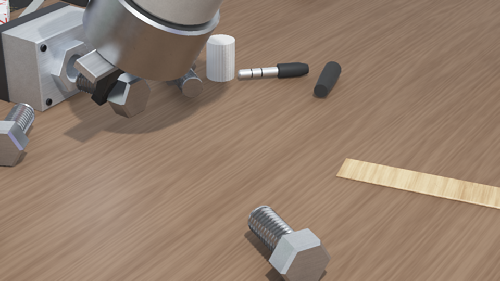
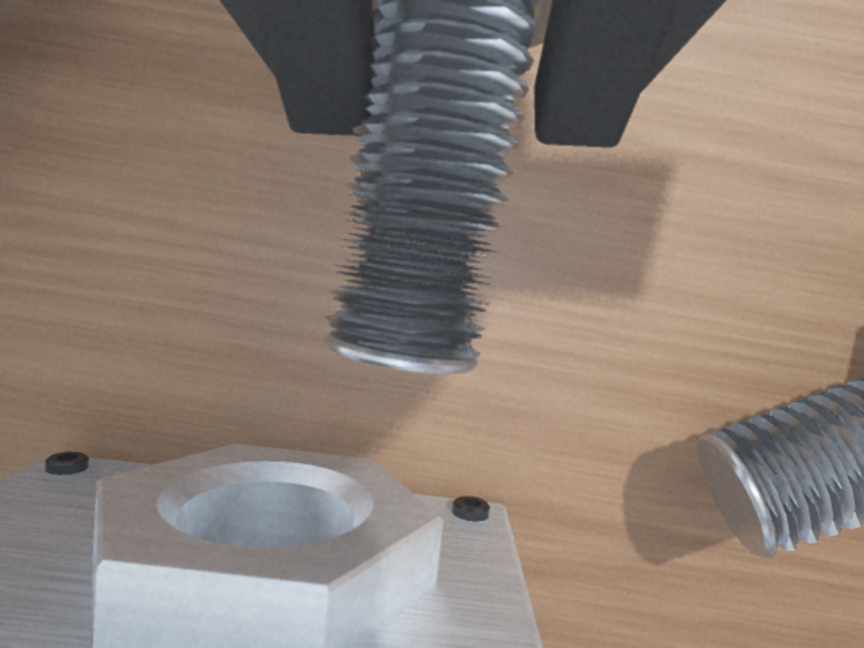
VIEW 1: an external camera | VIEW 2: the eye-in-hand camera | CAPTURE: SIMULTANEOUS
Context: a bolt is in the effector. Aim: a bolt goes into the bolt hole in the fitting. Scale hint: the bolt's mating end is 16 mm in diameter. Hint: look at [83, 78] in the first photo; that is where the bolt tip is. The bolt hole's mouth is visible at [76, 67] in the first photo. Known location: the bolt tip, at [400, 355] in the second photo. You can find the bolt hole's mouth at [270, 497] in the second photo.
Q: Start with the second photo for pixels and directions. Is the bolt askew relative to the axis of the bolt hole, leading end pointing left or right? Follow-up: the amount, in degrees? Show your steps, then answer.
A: Leading end at [400, 355]
30 mm back along its center line: [451, 46]
If it were straight, that would be at [433, 43]
The difference has a component of 17.2 px right
At about 10.54 px/mm, that's 17.2 / 10.54 = 1.6 mm
Its rear end leans asin(1.6 / 30) = 3° that way, so its leading end points left
=> Left, 3 degrees
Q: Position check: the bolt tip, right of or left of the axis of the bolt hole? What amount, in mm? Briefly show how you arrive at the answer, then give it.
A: Leading end at [400, 355], bolt hole at [270, 497]
Gap along the axis ≈ 15.9 mm
Pushed straight in, it lands at [384, 508]
Its miss has a component of 115.1 px right
Scale that way ≈ 9.91 px/mm
Offset = 115.1 / 9.91 = 11.6 mm
=> Right, 11.6 mm
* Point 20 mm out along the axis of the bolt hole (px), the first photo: [99, 73]
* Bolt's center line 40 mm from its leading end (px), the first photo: [128, 94]
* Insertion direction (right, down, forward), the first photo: [-0.85, -0.26, 0.46]
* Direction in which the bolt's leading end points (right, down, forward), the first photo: [-0.82, -0.28, 0.50]
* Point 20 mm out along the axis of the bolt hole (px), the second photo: [286, 302]
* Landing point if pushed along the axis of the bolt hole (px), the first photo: [65, 73]
